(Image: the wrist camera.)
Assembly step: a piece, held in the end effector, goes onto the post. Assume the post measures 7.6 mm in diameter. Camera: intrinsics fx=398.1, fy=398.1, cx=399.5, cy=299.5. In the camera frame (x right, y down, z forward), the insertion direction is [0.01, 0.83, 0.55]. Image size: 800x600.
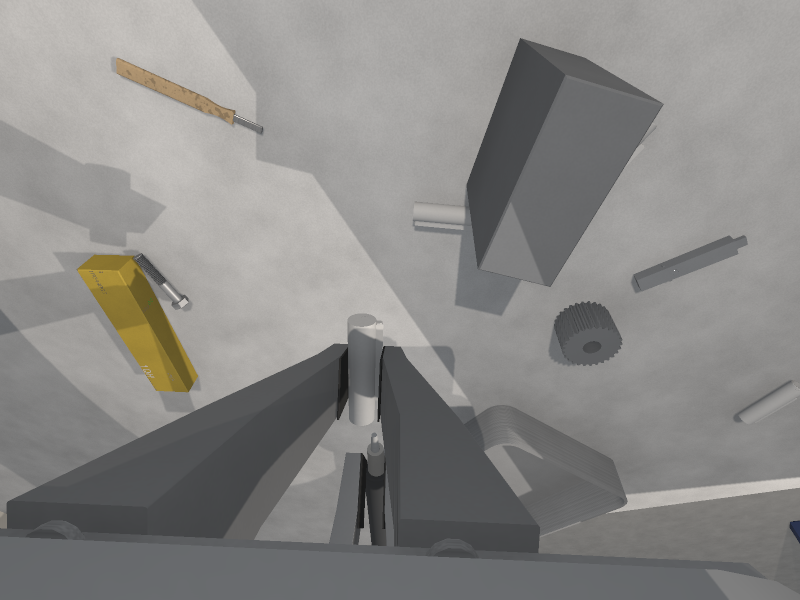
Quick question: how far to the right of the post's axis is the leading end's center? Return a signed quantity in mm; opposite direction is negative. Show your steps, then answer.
Leading end at (361, 417), post at (374, 434)
Gap along the axis ≈ 11.6 mm
Pushed straight on, it lands at (363, 437)
Its miss has a component of 10.5 px to the left
Scale that way ≈ 2.51 px/mm
Offset = 10.5 / 2.51 = 4.2 mm
Final answer: -4.2
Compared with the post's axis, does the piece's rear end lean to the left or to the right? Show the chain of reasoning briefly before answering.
Leading end at (361, 417)
30 mm back along its center line: (361, 350)
If it were straight, that would be at (355, 358)
The difference has a component of 6.7 px to the right
At about 2.9 px/mm, that's 6.7 / 2.9 = 2.3 mm
Its rear end leans asin(2.3 / 30) = 4° that way, so its leading end points to the left
Final answer: Right
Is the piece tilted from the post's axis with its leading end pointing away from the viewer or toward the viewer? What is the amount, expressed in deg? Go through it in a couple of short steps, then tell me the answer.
If it were straight, the piece would be seen about 40° from end-on
It's seen about 49° from end-on
Its rear end leans 49 - 40 = 9° away from the viewer, so its leading end points toward the viewer
Final answer: Toward, 9°
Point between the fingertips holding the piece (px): (366, 370)
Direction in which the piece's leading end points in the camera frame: [-0.04, 0.91, 0.42]
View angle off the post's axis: 38°
